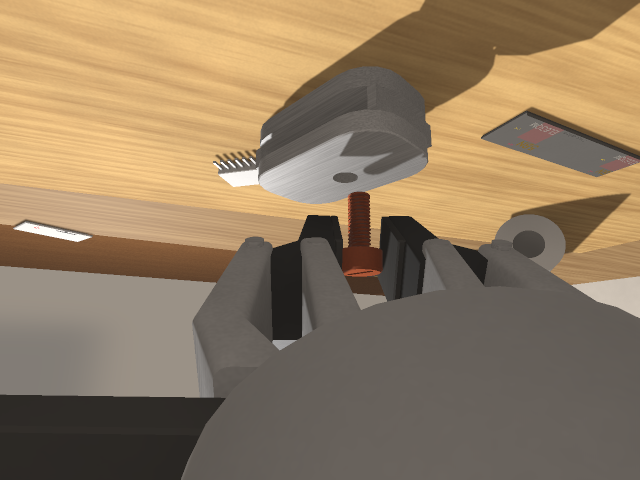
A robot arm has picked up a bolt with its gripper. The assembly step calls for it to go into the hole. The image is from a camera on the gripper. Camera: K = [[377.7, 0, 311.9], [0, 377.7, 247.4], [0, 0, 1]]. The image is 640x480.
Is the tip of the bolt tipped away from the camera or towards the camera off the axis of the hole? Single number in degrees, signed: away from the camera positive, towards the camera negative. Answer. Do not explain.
0.0

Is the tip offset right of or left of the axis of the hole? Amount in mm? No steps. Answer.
right, 4.7 mm

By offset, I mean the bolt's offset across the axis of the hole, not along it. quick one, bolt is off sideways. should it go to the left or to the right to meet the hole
to the left
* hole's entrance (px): (345, 177)
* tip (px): (358, 195)
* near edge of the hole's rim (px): (345, 172)
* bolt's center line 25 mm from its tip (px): (359, 265)
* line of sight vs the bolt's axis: 68.0°
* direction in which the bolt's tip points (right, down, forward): [0.02, -0.97, 0.24]
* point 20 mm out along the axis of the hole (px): (345, 231)
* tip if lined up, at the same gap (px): (345, 195)
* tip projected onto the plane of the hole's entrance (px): (358, 177)
